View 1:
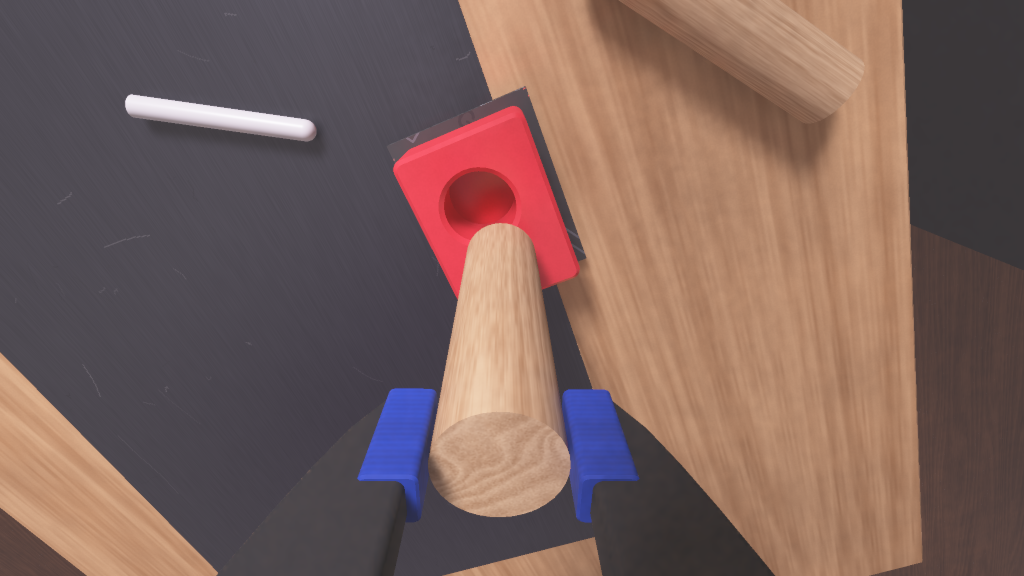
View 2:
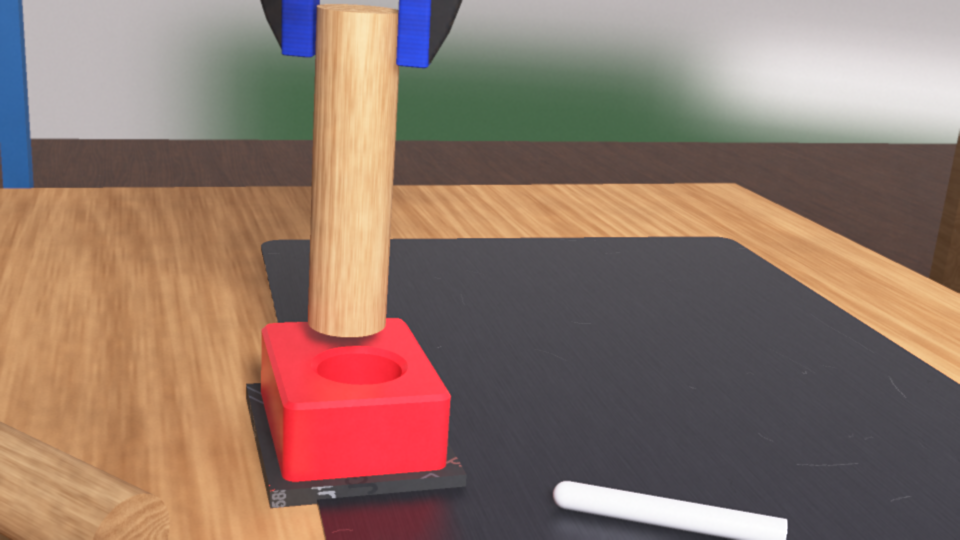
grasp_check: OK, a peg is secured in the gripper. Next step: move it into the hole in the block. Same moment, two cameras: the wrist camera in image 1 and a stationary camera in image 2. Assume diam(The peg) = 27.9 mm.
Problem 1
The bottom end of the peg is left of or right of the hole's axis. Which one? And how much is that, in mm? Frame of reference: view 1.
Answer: 9 mm right
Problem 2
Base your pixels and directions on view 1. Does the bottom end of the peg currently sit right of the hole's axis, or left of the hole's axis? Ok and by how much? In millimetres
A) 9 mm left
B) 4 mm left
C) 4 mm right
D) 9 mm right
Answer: D
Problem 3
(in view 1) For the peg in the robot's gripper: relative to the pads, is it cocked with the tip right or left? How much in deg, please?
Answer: 0°
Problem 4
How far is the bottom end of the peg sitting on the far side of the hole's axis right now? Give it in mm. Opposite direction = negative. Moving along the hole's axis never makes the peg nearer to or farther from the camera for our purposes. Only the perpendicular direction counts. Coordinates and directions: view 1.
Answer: 17
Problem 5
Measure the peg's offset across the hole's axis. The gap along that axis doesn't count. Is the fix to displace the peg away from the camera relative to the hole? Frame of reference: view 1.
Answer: No
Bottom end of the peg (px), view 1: [501, 256]
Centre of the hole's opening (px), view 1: [480, 209]
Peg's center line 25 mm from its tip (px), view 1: [501, 282]
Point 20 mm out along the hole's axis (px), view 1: [478, 224]
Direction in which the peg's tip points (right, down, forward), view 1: [-0.02, -0.43, 0.90]
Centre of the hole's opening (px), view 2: [359, 364]
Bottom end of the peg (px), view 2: [346, 322]
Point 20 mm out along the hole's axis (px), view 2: [361, 310]
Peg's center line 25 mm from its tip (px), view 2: [349, 256]
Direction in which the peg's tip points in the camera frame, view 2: [-0.08, 0.95, 0.31]
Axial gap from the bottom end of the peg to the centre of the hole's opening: 8 mm
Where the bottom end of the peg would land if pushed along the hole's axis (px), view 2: [346, 344]
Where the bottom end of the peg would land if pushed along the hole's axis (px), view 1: [501, 248]
